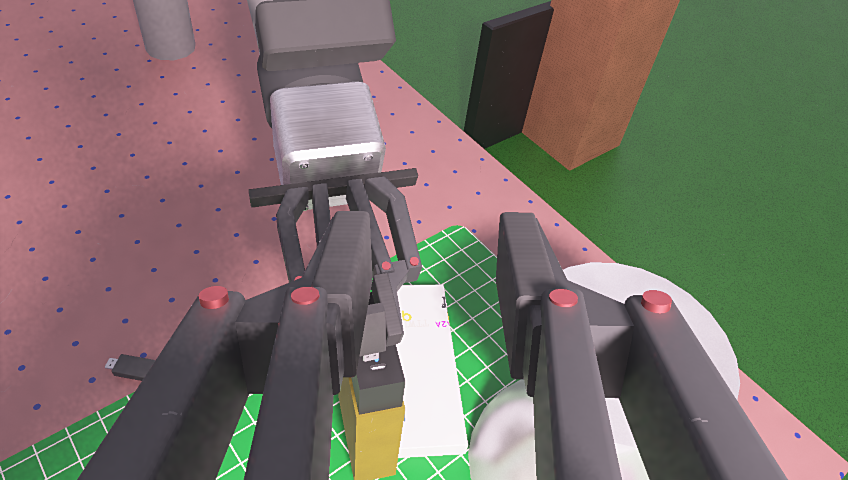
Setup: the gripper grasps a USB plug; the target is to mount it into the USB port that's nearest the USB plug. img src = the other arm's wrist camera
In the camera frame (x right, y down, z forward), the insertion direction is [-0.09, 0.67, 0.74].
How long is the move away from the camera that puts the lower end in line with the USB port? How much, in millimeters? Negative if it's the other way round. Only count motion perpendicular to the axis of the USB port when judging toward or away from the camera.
-0.8
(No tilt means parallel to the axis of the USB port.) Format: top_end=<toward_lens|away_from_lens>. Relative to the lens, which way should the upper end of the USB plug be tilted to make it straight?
top_end=toward_lens
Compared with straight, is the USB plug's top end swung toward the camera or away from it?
The top end is swung away from the camera.
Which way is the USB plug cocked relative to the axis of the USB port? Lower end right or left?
Right
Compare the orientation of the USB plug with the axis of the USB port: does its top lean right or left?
Left
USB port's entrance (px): (378, 366)
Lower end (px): (370, 358)
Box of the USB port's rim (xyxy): [369, 363, 386, 370]
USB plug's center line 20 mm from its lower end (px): (370, 331)
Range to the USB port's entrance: 33.3 cm
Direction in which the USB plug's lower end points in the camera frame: [-0.04, 0.78, 0.63]
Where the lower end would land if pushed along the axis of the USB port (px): (370, 365)
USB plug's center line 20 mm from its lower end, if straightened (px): (372, 337)
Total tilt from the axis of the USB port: 9 deg
